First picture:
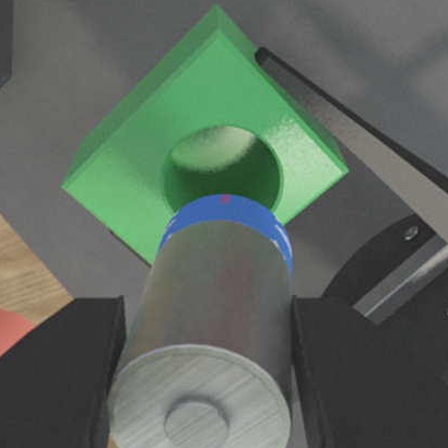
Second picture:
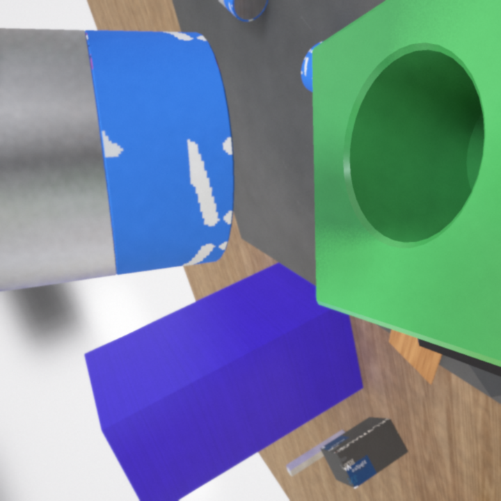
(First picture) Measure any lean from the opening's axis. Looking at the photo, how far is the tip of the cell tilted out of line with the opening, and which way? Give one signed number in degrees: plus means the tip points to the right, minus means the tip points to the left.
6°
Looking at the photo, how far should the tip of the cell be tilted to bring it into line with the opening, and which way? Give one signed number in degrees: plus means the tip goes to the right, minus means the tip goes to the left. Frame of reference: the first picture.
-6°
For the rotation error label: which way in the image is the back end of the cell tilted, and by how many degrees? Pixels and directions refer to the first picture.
Left, 6°
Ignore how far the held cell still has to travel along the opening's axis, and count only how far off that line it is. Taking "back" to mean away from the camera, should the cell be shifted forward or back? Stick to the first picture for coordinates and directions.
forward
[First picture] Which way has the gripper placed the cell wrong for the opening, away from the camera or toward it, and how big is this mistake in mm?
Away from the camera, 2 mm.
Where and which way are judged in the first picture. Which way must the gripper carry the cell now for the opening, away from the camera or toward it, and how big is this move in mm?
Toward the camera, 2 mm.
